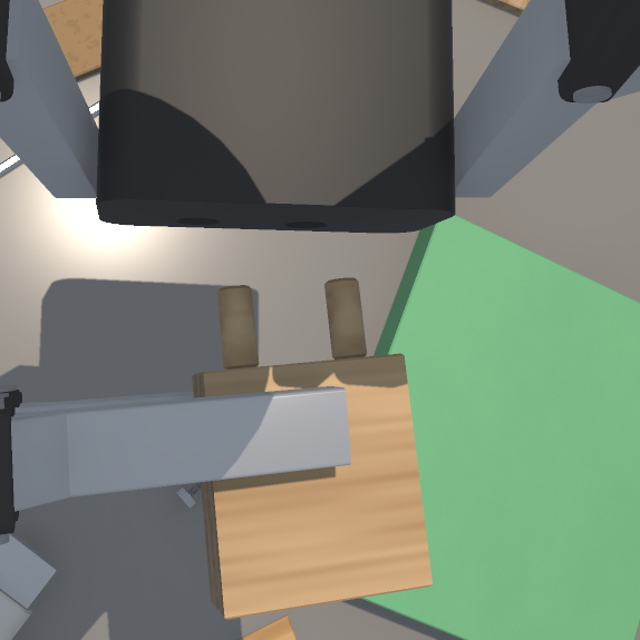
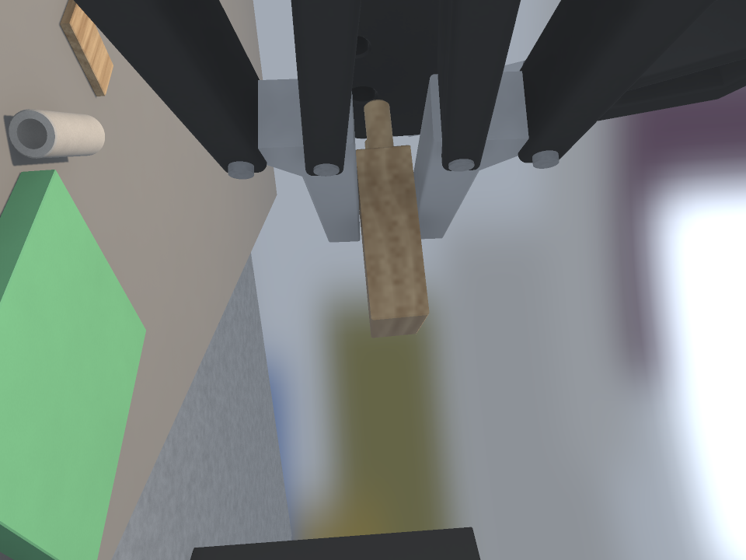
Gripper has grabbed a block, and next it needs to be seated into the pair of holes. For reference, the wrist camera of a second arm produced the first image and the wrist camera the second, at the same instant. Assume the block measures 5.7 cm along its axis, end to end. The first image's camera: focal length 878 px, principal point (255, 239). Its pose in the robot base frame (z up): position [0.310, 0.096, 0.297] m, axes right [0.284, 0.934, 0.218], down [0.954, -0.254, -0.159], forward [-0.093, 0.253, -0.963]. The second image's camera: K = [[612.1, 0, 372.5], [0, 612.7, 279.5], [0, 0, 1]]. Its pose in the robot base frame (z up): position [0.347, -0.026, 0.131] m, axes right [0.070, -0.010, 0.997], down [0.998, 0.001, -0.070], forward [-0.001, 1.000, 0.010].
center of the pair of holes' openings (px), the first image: (252, 223)
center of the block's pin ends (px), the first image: (288, 283)
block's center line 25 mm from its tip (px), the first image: (302, 416)
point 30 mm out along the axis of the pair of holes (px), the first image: (251, 378)
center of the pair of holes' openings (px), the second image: (358, 73)
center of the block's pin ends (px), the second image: (376, 123)
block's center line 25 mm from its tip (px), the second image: (384, 210)
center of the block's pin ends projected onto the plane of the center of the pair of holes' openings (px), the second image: (374, 86)
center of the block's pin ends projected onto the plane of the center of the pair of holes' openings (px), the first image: (288, 221)
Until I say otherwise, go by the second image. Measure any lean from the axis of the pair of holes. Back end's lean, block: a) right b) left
a
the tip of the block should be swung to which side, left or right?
right
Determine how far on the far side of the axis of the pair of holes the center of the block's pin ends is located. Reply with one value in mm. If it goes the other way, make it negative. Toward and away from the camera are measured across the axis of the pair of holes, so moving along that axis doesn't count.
6
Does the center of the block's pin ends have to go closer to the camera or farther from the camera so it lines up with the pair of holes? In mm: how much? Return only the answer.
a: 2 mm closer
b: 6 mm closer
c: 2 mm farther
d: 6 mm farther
b
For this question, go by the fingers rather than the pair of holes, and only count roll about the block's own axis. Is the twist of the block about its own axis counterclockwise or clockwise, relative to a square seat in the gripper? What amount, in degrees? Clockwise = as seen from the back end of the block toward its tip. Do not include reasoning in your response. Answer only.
0 degrees
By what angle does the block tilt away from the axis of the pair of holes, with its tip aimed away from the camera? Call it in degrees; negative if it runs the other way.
-6
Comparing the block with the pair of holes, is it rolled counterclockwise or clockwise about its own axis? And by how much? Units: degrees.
5 degrees clockwise
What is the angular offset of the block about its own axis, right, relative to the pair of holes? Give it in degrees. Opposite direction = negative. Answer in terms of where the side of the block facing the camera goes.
5
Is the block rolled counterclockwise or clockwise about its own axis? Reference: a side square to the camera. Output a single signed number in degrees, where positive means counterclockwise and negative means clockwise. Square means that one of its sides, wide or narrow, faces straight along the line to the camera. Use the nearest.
-3
